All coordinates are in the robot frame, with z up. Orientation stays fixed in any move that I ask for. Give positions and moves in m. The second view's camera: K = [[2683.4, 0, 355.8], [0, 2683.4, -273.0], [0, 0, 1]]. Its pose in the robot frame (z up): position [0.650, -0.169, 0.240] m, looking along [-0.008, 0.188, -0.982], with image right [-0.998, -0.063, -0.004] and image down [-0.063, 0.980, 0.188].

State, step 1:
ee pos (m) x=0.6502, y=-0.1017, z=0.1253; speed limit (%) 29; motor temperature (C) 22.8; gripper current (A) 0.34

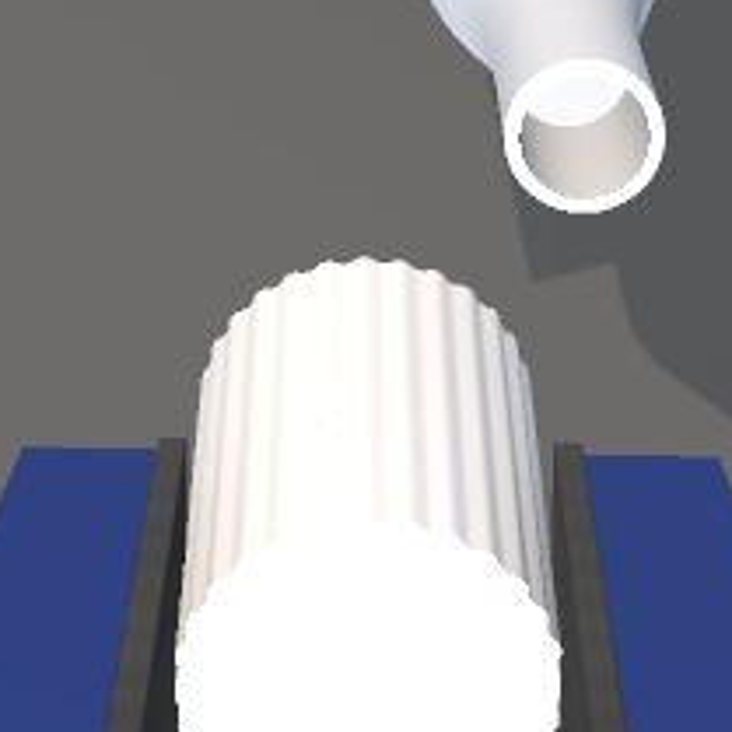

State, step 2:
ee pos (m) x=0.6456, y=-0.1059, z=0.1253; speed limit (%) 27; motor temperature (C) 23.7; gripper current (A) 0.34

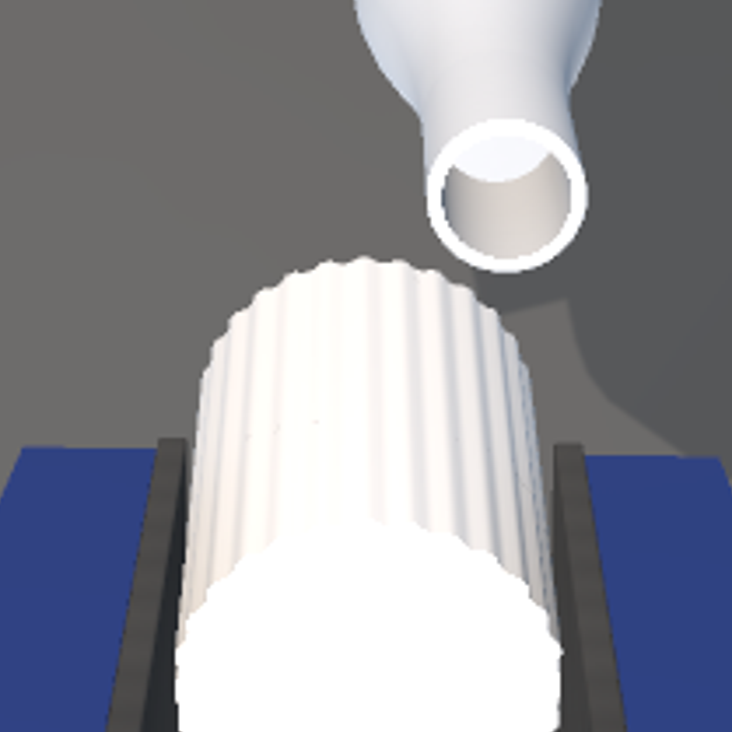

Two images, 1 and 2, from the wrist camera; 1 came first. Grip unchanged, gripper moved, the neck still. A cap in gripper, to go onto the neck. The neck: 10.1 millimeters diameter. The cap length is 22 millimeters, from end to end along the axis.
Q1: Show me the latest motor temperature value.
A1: 23.7 C
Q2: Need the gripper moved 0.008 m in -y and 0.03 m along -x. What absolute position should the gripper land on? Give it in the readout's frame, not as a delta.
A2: x=0.6156, y=-0.1139, z=0.1253
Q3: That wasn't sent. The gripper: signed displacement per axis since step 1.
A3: x=-0.0046, y=-0.0042, z=0.0000
